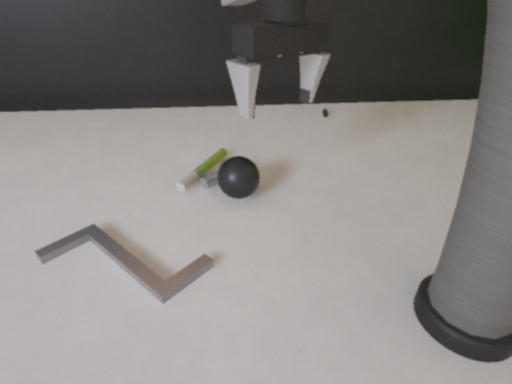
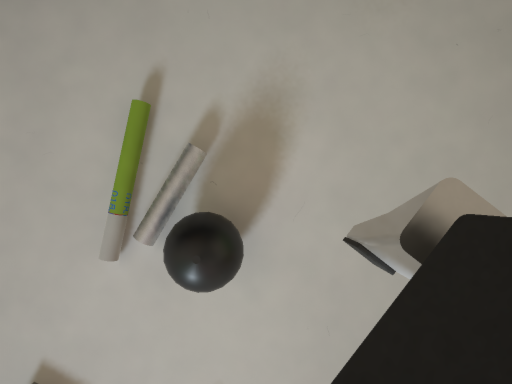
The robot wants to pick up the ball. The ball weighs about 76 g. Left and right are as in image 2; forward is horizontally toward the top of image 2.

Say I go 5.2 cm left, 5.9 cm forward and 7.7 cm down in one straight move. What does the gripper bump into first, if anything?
Nothing
